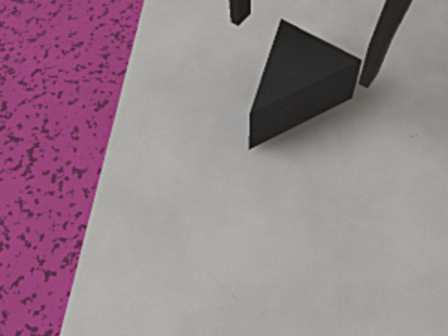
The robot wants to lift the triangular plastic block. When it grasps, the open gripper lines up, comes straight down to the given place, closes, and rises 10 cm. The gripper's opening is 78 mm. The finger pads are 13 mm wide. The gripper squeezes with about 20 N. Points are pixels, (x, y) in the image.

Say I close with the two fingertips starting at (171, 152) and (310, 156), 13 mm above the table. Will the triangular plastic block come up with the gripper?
No.
